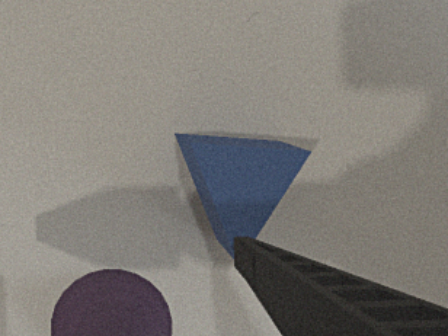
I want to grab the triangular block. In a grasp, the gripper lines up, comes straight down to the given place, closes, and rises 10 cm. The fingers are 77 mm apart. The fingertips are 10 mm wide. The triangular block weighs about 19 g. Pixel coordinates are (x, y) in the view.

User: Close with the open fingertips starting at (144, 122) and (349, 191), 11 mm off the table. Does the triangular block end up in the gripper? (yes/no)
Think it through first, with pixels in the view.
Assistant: Way in: clear.
The fingers overlap it by 17 mm from their tips.
Width at the pads: 37 mm
Once gripped, the pads press on it about 10° from head-on.
Weight: about 19 g
Center of mass: (234, 178), 10 mm horizontally from the middle of where it's gripped
The pads can hold that.
Answer: yes
